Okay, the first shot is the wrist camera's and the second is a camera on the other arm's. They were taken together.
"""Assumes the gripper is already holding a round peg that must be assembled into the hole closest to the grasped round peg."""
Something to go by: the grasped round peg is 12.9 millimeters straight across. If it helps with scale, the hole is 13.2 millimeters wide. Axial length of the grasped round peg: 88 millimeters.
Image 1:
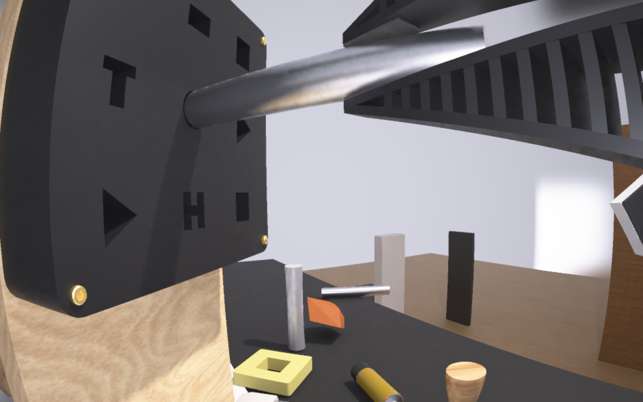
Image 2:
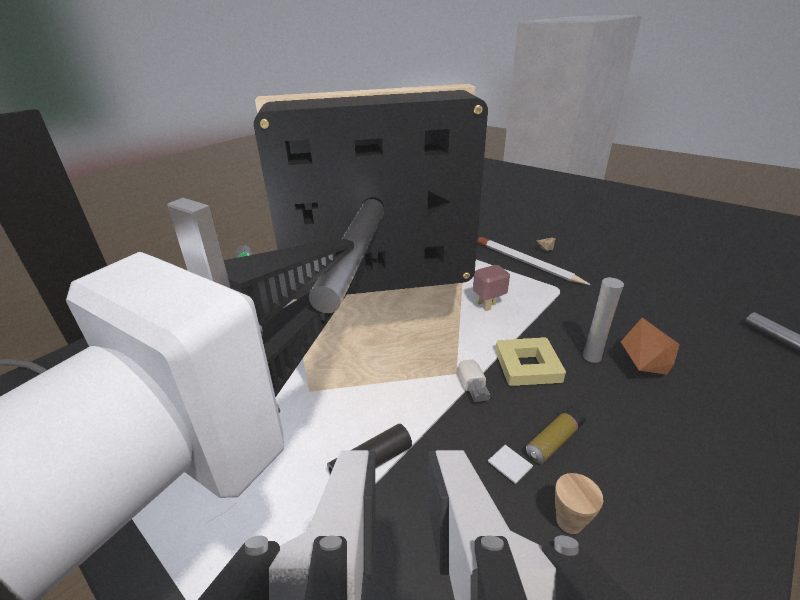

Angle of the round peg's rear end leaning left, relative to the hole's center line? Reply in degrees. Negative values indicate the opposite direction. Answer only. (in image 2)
18
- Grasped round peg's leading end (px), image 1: x=199, y=109
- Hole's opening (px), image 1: x=194, y=110
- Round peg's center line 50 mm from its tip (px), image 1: x=329, y=77
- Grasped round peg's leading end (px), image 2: x=372, y=210
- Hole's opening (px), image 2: x=372, y=208
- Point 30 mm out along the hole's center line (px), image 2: x=378, y=230
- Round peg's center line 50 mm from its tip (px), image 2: x=349, y=253
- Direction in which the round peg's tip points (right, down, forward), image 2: [0.18, -0.55, 0.81]
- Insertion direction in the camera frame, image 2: [-0.13, -0.54, 0.83]
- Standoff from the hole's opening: 2 mm
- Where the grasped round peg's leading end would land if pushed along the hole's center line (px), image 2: x=372, y=208
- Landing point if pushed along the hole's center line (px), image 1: x=194, y=110

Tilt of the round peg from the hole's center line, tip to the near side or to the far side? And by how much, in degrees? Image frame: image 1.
Far side, 18 degrees

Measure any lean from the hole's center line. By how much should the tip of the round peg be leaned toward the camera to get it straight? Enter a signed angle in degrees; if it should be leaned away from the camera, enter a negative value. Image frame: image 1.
18°

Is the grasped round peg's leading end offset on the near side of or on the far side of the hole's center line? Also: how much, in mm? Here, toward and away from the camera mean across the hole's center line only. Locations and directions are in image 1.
0 mm
